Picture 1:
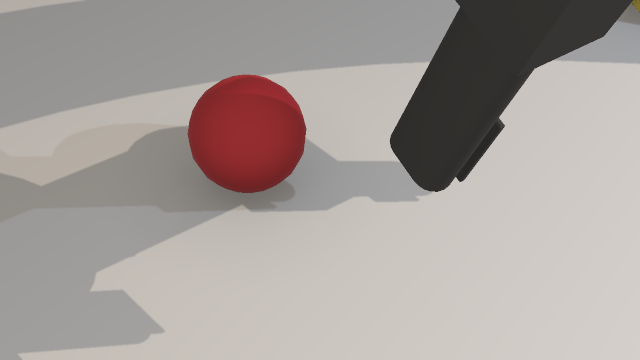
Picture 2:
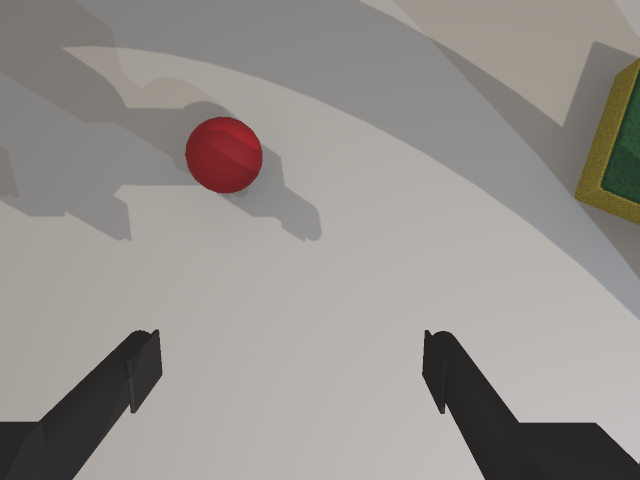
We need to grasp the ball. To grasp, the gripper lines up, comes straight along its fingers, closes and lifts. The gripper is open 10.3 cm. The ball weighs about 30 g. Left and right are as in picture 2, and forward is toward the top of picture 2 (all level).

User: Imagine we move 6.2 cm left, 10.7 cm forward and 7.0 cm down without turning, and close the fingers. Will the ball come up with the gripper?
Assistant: Yes

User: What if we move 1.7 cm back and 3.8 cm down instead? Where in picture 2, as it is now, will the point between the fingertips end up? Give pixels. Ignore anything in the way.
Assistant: (297, 377)

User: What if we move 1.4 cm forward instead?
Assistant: (292, 315)
